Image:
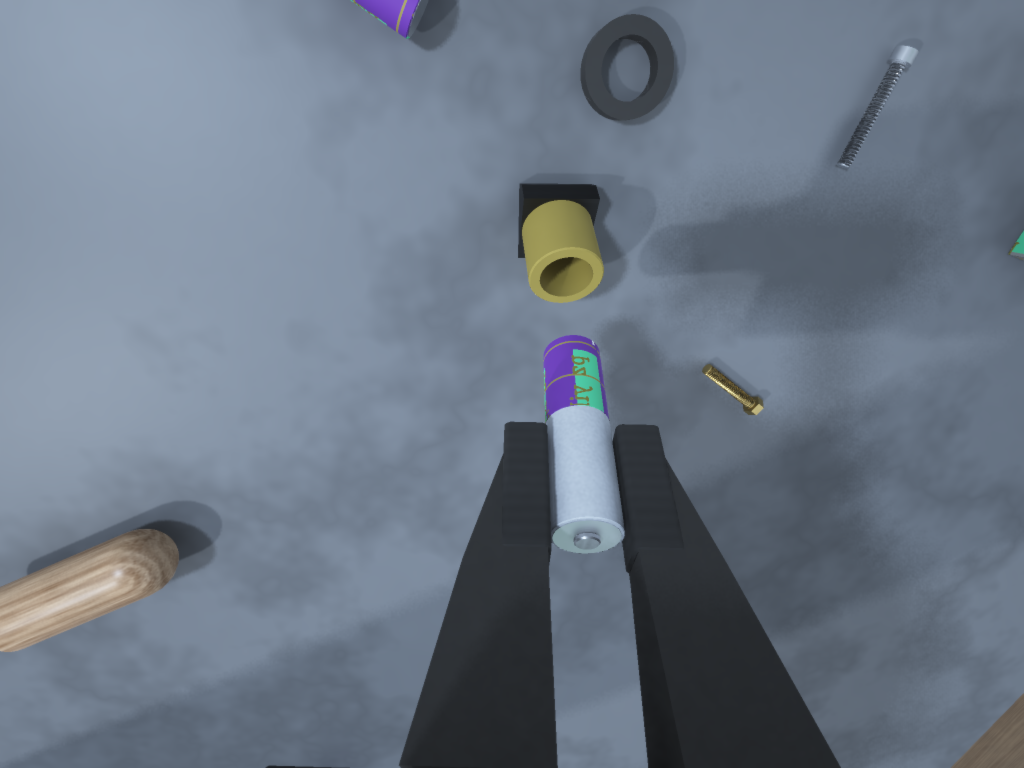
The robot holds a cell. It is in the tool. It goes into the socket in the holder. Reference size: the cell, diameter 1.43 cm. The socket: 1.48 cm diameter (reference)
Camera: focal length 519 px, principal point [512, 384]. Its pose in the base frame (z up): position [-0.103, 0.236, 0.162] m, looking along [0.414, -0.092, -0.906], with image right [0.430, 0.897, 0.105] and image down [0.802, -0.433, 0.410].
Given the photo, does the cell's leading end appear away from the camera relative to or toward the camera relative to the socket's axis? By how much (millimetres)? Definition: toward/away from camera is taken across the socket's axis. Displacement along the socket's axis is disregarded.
away, 3 mm

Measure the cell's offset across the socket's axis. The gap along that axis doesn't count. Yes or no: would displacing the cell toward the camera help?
Yes

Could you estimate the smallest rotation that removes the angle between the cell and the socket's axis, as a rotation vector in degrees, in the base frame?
[-1, 11, 3]

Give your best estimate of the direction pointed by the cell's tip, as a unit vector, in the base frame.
[-0.29, 0.27, -0.92]

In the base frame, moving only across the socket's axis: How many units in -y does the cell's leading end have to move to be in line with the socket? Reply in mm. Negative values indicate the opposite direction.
-3

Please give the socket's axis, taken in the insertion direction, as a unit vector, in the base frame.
[-0.47, 0.23, -0.85]

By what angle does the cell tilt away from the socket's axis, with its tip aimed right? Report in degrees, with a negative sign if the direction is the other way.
+4

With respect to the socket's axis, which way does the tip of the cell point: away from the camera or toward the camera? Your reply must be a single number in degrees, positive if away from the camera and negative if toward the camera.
+11

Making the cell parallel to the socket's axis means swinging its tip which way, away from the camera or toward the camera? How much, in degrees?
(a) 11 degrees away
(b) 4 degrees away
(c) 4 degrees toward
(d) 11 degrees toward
d
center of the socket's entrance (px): [566, 277]
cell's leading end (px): [571, 355]
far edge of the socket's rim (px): [569, 295]
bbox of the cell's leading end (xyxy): [543, 333, 599, 374]
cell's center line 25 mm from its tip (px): [577, 432]
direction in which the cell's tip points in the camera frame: [0.02, -0.72, 0.69]

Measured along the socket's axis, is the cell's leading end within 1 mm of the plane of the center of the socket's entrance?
no
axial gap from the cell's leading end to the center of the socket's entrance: 24 mm
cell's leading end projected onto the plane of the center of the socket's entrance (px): [558, 287]
